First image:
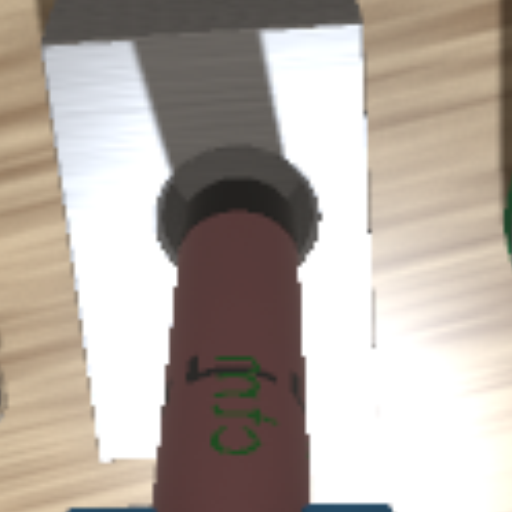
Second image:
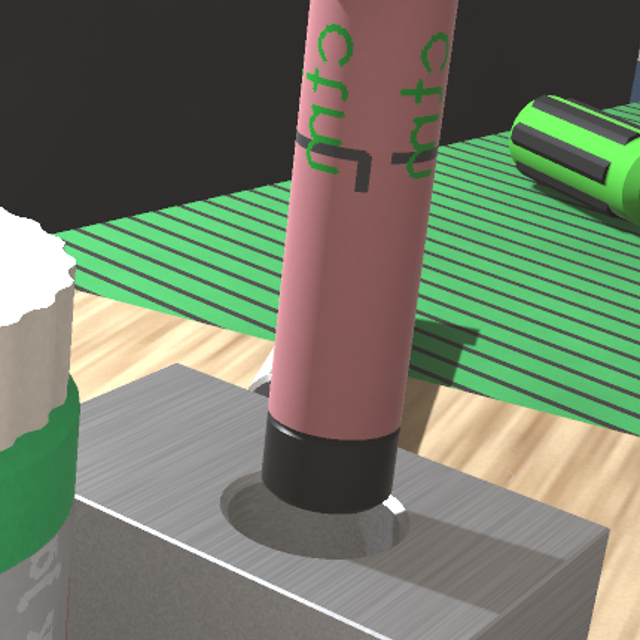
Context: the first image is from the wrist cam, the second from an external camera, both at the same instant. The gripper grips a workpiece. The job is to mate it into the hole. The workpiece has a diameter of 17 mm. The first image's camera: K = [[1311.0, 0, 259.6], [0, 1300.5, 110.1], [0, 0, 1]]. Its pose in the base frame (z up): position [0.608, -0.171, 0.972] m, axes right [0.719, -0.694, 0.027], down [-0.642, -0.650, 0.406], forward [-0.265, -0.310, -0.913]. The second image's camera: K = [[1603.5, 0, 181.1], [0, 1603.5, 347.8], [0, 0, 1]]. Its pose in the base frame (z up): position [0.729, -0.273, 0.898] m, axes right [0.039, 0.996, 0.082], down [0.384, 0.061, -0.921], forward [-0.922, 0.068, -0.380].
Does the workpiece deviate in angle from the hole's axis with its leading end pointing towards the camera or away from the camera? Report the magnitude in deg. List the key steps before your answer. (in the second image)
If it were straight, the workpiece would be seen about 63° from end-on
It's seen about 65° from end-on
Its back end leans 65 - 63 = 2° away from the camera, so its leading end points towards the camera
Answer: 2° towards
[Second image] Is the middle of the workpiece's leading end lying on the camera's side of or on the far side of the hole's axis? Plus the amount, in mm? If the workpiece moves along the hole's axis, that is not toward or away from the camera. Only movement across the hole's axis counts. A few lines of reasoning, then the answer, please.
The second image: leading end at (325, 488), hole at (314, 511)
The first image: leading end at (239, 224), hole at (237, 220)
Let g be the gap along the axis, d the offset away from the second image's camera, and s the offset to the right in the second image
s ≈ 1.0 mm
In the second image it looks 3.1 mm out along the axis: 0.89 g + 0.46 d = 3.1
In the first image it looks 0.2 mm across the axis (right is positive): -0.84 d - 0.54 s = 0.2
Solving: g = 3.9 mm, d = -0.9 mm
Answer: 0.9 mm to the camera's side
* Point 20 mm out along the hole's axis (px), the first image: (239, 290)
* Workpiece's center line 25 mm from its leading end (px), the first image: (236, 323)
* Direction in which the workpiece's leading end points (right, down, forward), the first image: [0.00, -0.43, 0.90]
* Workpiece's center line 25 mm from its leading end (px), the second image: (347, 307)
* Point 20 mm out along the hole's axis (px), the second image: (332, 371)
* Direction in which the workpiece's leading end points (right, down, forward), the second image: [-0.08, 0.94, 0.34]
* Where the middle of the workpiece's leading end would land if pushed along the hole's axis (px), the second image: (322, 515)
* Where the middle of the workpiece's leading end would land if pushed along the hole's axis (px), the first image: (238, 212)
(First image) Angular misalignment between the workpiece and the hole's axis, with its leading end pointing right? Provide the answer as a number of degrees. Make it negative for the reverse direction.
1
